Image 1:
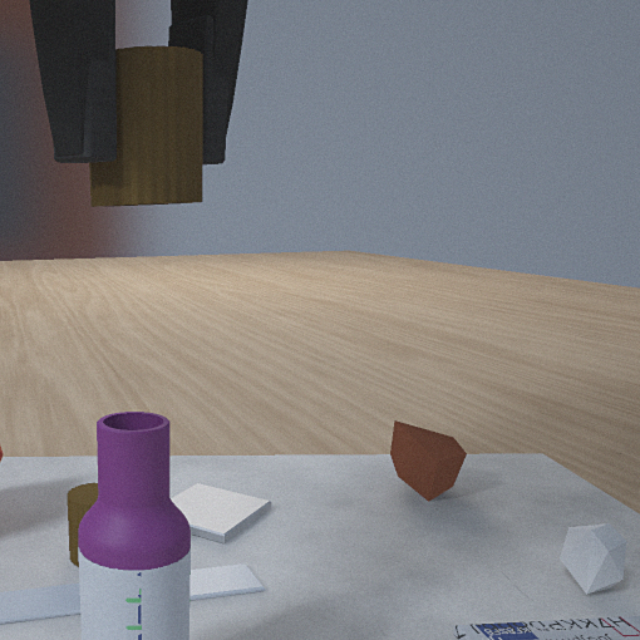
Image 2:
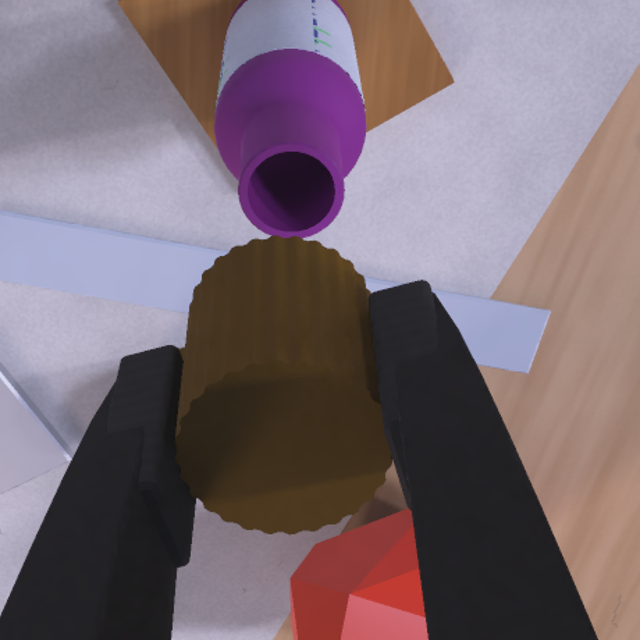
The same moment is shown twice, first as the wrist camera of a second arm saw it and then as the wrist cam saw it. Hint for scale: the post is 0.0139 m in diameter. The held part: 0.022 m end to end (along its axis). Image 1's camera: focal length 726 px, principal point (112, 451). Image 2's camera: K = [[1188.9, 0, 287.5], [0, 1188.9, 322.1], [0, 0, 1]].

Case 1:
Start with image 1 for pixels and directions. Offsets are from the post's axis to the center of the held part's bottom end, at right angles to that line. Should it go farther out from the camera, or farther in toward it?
Farther out from the camera, 2.7 mm.

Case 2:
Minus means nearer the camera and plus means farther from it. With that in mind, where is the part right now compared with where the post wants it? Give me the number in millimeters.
-2.7 mm

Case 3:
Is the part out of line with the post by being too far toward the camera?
Yes

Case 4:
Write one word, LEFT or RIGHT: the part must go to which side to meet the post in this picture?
LEFT

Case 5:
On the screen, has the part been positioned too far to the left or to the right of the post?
It has been positioned too far to the right.

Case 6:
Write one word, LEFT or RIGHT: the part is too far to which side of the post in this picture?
RIGHT
